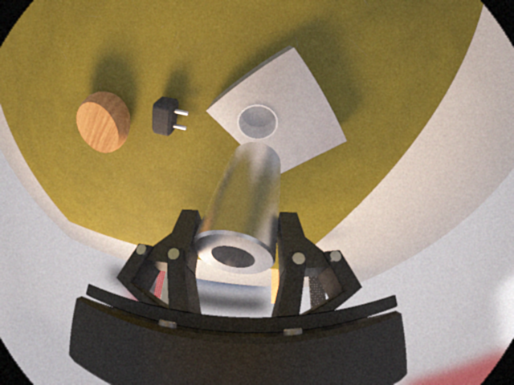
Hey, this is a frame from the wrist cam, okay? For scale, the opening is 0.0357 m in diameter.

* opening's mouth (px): [257, 123]
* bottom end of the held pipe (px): [255, 164]
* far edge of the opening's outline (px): [256, 138]
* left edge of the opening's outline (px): [238, 122]
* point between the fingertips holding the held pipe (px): [238, 219]
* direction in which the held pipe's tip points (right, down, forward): [0.12, -0.65, 0.75]
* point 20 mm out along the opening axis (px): [256, 133]
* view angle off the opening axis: 28°
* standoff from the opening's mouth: 61 mm
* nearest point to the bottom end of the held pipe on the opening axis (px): [255, 164]
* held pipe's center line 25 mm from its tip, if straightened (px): [254, 192]
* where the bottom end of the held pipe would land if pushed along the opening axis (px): [257, 123]

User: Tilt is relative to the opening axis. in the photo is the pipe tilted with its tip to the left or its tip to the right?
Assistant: right

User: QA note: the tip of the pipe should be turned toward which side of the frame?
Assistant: Left

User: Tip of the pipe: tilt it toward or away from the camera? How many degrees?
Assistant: Toward, 8°
